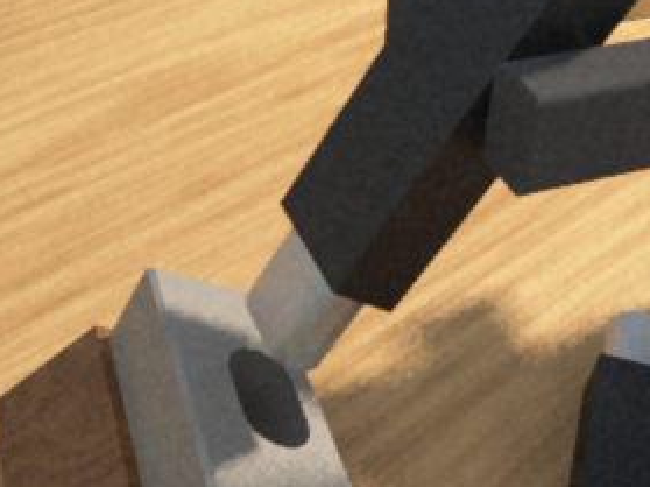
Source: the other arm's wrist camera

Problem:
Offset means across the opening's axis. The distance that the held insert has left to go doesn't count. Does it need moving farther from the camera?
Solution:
No.
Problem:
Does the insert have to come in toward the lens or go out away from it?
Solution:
in
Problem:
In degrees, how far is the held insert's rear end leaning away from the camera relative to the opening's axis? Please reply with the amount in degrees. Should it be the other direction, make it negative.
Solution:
6
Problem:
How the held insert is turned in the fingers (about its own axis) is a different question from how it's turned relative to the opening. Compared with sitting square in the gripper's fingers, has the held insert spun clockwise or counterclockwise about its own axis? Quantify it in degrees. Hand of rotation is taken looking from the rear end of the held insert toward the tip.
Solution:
Counterclockwise, 2°
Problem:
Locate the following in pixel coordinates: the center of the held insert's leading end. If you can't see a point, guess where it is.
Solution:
[279, 333]
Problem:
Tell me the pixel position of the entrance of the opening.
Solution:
[268, 396]
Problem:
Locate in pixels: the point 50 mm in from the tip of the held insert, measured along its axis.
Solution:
[465, 74]
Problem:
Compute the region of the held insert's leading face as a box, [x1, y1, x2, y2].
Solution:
[245, 296, 313, 372]
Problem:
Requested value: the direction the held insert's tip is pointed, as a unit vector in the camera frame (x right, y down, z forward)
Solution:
[-0.55, 0.69, 0.48]
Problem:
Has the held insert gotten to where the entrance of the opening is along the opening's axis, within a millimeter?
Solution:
No
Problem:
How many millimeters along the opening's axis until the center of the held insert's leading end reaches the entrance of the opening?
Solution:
10 mm
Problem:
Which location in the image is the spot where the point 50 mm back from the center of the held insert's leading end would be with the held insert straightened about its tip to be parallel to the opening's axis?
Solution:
[458, 78]
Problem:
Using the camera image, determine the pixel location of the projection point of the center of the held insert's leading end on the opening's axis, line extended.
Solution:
[296, 358]
